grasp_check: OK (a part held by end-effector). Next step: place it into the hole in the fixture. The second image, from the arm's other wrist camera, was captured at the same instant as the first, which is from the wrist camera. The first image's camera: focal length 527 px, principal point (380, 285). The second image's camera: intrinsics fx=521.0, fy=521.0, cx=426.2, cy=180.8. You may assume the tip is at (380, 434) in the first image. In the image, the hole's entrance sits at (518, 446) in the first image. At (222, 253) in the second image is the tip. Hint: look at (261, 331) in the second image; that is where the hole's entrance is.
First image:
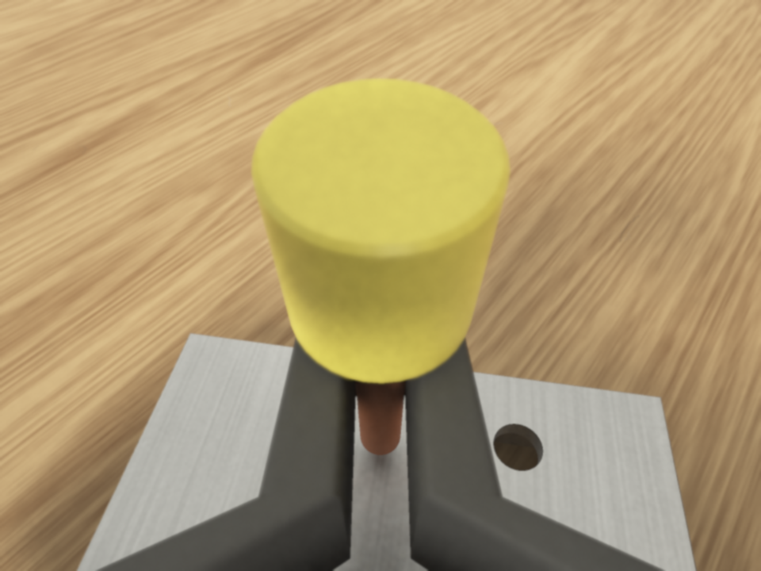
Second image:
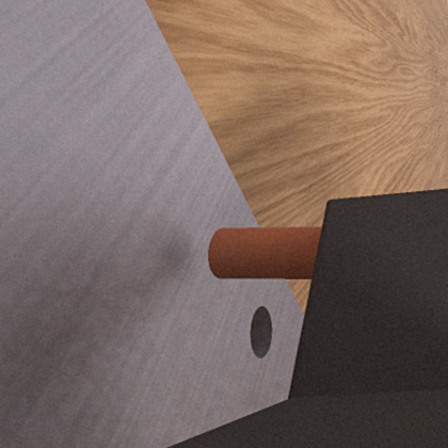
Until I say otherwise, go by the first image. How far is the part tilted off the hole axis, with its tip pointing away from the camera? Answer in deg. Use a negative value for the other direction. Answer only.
5
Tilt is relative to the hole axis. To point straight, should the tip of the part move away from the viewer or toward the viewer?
toward
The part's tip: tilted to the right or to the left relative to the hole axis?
Left
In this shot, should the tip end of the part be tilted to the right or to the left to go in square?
It should be tilted to the right.
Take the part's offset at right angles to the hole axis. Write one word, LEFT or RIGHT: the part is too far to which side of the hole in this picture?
LEFT
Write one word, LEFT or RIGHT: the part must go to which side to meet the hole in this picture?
RIGHT
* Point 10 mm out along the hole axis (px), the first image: (532, 417)
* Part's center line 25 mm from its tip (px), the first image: (380, 357)
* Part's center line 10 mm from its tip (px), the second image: (300, 252)
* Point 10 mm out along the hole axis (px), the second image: (325, 327)
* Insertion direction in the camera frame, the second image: [-0.99, 0.10, 0.11]
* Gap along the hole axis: 4 mm
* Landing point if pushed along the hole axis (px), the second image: (194, 255)
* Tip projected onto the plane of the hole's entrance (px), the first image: (380, 444)
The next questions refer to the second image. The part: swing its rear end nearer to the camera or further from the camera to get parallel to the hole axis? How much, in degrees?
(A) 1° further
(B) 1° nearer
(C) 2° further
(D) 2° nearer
C
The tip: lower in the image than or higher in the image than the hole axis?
Higher
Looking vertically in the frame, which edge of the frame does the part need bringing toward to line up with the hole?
The bottom edge
